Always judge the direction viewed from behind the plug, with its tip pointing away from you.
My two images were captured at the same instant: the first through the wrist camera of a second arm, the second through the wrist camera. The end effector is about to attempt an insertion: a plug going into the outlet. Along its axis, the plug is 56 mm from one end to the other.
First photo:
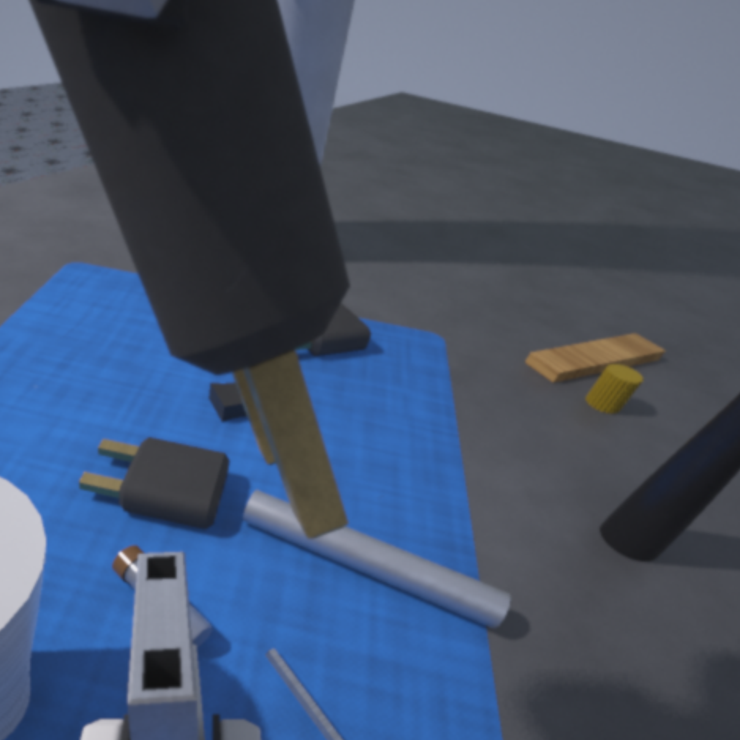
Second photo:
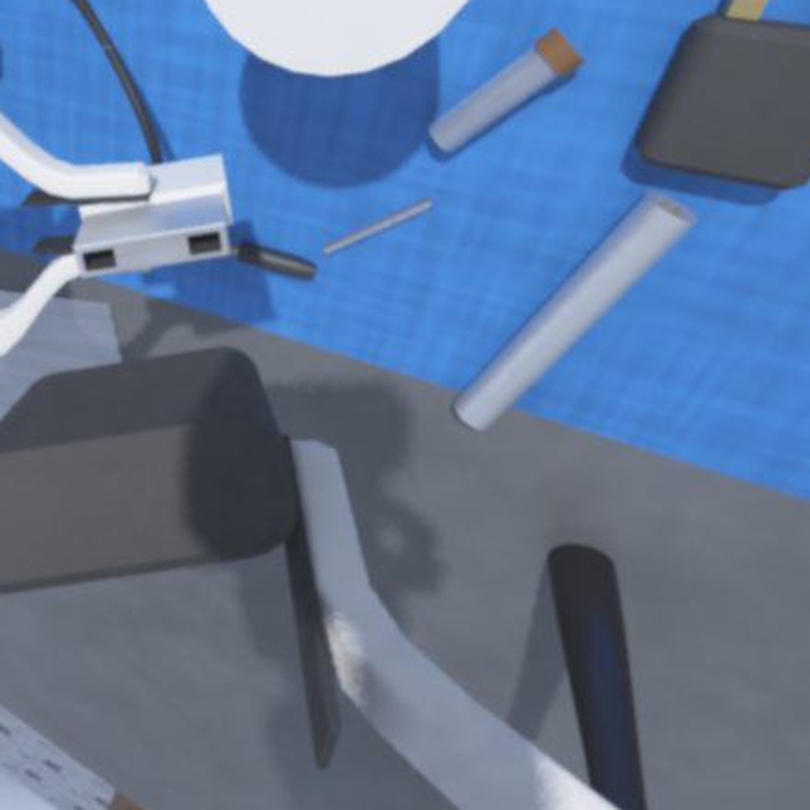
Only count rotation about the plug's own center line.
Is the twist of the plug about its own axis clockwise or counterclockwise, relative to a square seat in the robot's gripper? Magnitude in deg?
10° counterclockwise
